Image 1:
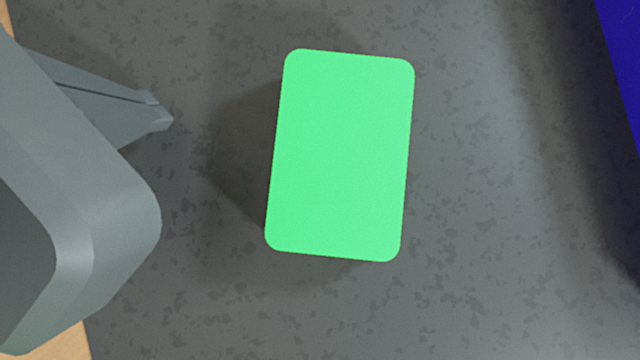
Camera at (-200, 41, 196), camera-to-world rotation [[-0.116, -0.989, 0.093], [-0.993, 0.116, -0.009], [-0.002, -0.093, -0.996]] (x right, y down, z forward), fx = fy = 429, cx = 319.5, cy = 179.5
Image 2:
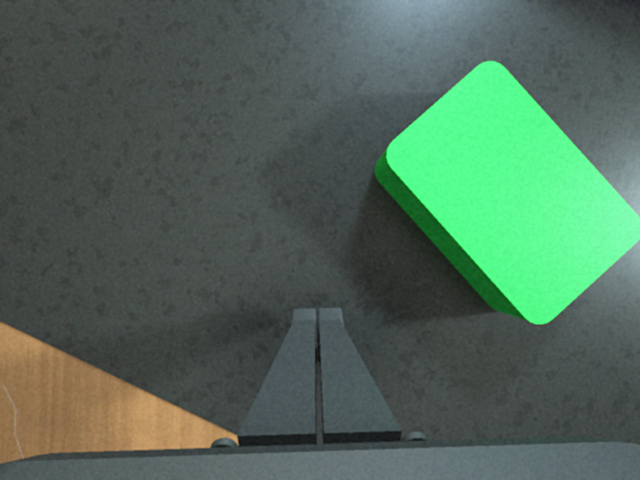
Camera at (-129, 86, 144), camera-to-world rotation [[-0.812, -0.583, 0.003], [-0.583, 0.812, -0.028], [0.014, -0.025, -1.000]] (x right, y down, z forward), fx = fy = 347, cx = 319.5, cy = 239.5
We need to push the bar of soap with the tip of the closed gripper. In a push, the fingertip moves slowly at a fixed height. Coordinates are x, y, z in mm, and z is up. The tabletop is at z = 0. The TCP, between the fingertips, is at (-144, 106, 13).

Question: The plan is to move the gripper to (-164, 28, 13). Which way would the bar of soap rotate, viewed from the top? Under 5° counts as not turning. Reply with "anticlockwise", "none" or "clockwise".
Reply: clockwise

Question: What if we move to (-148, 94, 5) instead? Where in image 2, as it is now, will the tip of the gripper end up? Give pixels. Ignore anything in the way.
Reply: (341, 292)
